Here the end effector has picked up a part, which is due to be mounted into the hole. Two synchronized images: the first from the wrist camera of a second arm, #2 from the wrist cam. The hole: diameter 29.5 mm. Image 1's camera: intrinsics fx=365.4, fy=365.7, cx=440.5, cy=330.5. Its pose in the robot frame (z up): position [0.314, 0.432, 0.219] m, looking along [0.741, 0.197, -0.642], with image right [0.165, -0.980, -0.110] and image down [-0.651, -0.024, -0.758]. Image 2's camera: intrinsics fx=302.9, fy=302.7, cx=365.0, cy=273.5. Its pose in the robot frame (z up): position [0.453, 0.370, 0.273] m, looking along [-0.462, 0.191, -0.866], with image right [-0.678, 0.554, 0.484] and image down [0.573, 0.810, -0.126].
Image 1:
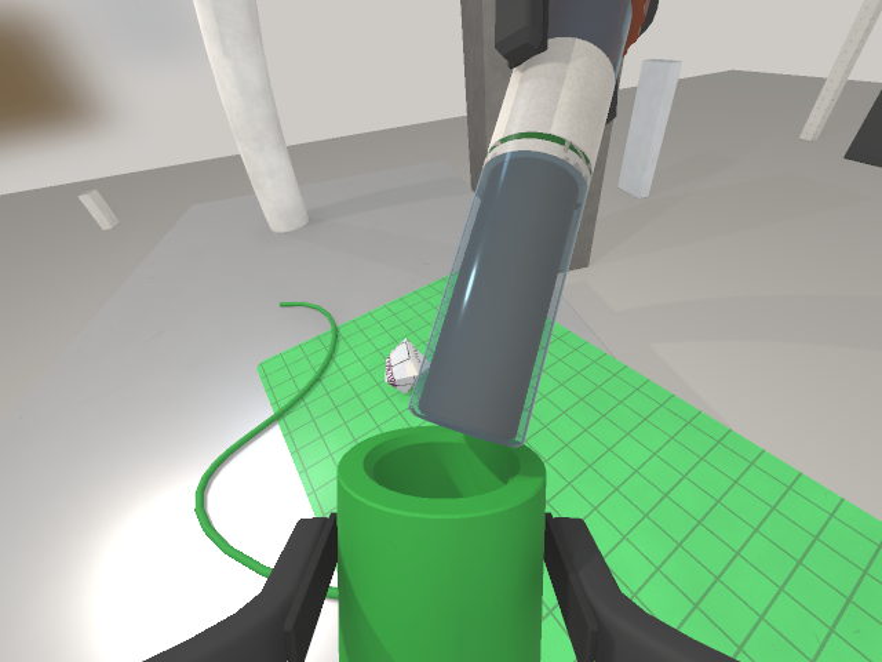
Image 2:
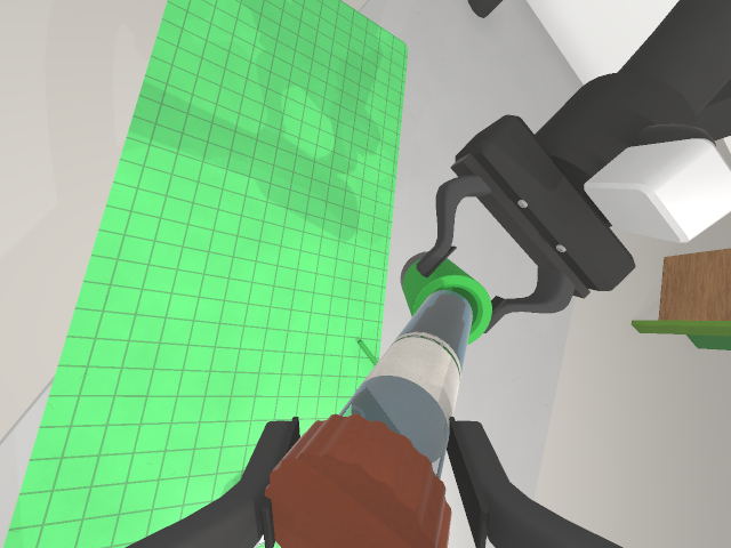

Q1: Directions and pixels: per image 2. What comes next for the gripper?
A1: Tilt the part's back end 22° to the right, pivoting on its tip. Move the part 5 mm to the right and 2 mm toward the bottom of the picture. Then guide it straight in.
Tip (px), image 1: (463, 429)
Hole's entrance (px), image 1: (441, 458)
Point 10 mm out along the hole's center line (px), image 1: (442, 412)
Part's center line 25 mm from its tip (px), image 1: (493, 323)
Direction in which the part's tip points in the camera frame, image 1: [-0.29, 0.94, -0.17]
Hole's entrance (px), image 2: (452, 313)
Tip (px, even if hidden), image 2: (446, 313)
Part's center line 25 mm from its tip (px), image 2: (438, 330)
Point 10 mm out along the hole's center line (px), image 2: (457, 320)
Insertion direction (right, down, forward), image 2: [0.02, -0.24, 0.97]
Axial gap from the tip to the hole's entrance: 6 mm
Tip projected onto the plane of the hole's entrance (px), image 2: (444, 309)
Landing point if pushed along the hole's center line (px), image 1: (463, 454)

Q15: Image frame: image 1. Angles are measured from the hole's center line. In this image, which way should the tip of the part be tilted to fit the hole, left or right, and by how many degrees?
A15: Right, 16 degrees

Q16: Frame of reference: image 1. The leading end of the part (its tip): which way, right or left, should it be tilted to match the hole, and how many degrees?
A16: Right, 16°

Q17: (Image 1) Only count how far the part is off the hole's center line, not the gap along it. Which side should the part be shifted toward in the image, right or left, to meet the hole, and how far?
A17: Left, 5 mm

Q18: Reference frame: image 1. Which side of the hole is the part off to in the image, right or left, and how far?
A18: Right, 5 mm
